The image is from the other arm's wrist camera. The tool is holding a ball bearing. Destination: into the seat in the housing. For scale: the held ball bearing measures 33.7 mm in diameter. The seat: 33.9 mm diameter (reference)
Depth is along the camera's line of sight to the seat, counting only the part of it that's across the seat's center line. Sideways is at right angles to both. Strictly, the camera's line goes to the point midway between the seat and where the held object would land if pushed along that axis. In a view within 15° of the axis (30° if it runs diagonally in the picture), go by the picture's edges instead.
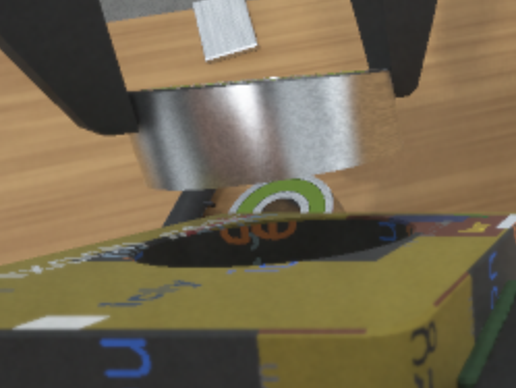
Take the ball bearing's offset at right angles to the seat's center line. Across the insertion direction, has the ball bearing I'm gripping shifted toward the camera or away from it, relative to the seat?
It has shifted away from the camera.

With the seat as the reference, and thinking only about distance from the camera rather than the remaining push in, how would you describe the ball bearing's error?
Further from the camera than the target

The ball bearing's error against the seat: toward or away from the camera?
Away

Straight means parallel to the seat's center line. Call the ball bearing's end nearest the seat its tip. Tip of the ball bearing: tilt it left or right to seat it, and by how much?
Left by 7°

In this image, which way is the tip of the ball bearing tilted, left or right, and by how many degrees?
Right, 7 degrees

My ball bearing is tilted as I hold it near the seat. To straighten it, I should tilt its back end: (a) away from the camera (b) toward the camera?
a

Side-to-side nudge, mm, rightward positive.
-1 mm
